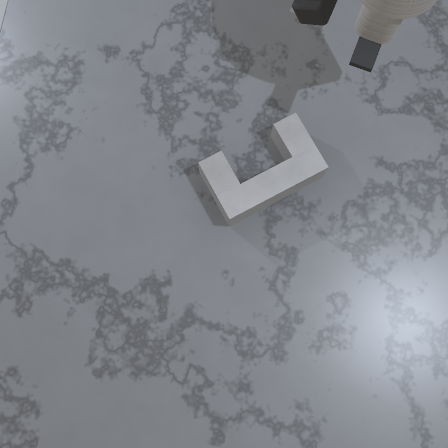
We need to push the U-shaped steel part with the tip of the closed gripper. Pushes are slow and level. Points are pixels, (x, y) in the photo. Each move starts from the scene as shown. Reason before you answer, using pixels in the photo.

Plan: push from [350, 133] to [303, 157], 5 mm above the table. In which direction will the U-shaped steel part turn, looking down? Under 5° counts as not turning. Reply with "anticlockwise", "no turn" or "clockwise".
Center of mass: [265, 175]
The line of the push goes through the center of mass.
That leaves almost no lever to turn it.
Answer: no turn

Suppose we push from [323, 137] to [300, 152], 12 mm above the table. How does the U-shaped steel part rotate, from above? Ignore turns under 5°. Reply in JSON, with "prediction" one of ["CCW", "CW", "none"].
Center of mass: [265, 175]
The line of the push goes through the center of mass.
That leaves almost no lever to turn it.
Answer: {"prediction": "none"}

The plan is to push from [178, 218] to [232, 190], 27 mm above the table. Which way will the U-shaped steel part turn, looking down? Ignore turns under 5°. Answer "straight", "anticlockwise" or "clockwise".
Center of mass: [265, 175]
The line of the push goes through the center of mass.
That leaves almost no lever to turn it.
Answer: straight
